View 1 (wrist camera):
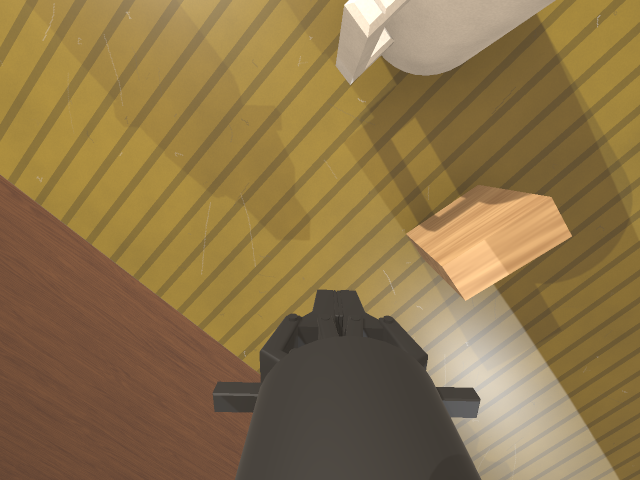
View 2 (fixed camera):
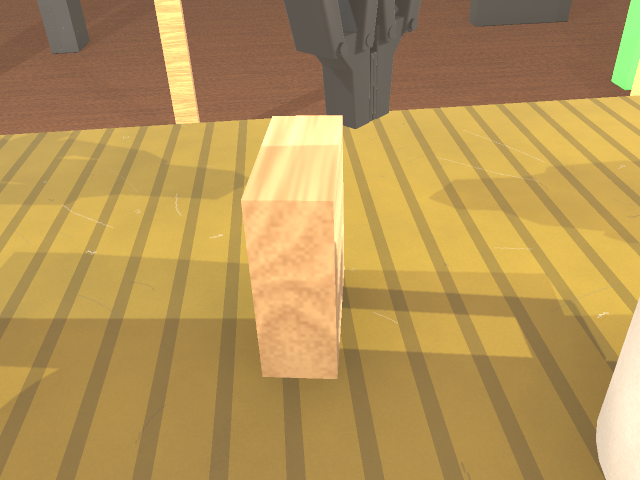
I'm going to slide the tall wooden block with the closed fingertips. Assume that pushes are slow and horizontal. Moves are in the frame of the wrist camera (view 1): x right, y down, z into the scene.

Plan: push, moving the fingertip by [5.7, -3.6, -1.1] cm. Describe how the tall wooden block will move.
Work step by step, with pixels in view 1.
The push goes from [336, 302] to [439, 242].
In view 1, it goes mostly right.
The center of mass is at [472, 234]. Projected to the push's height, it's at [479, 238].
The push's line passes above the center of mass.
Pushing right, above the center of mass, turns it clockwise.
Answer: It slides, and turns clockwise by about 15° (seen from above).

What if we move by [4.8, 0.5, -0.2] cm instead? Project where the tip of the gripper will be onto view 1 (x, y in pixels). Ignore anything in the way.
[417, 311]

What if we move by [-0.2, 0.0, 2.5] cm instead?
[331, 294]

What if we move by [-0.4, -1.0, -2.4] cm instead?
[330, 292]

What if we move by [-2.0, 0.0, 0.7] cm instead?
[303, 299]

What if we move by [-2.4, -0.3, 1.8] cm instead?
[297, 291]
